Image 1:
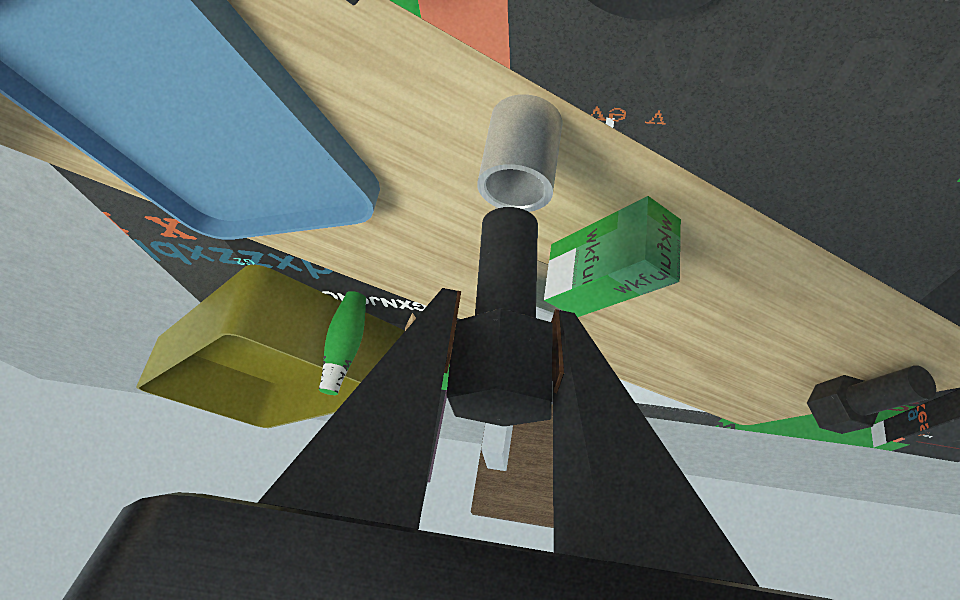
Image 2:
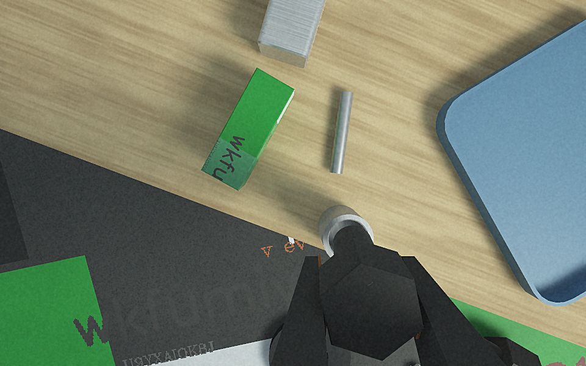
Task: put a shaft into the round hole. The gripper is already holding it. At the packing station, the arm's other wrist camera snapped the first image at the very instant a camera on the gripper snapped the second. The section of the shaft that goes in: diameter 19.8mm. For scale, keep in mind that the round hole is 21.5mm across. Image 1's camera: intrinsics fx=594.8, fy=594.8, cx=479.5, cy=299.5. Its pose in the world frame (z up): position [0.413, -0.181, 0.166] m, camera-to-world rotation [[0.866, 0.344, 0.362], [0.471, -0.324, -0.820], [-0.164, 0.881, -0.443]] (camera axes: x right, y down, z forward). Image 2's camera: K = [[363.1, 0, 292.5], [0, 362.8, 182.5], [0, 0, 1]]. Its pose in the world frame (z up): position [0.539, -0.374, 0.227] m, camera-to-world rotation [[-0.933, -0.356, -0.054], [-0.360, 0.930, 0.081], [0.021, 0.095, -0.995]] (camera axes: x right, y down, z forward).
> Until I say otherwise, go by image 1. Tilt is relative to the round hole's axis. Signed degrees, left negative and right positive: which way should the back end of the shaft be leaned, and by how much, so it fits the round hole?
-5°
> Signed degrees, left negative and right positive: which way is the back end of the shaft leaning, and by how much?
+5°
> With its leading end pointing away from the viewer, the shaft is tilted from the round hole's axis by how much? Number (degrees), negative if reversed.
3
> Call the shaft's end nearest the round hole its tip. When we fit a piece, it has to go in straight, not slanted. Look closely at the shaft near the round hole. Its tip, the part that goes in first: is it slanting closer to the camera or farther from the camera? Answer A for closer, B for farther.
B
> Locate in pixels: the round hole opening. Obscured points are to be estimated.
(514, 189)
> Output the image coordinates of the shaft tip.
(510, 224)
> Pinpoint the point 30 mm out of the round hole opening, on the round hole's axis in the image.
(502, 259)
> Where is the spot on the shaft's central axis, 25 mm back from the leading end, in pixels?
(506, 284)
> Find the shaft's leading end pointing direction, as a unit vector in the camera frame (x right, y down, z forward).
[0.07, -0.87, 0.49]
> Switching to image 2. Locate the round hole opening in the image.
(348, 239)
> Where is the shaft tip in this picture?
(352, 244)
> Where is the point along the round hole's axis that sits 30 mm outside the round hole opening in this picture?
(359, 255)
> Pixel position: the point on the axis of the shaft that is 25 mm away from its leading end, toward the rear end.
(357, 262)
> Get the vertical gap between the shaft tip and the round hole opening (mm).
14.4
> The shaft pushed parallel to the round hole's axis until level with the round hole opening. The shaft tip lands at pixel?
(347, 237)
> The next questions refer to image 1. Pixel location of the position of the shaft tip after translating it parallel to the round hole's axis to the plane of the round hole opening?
(515, 191)
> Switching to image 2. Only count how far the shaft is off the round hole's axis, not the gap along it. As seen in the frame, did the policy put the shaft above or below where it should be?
Above
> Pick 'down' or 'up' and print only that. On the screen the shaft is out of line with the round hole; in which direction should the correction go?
down
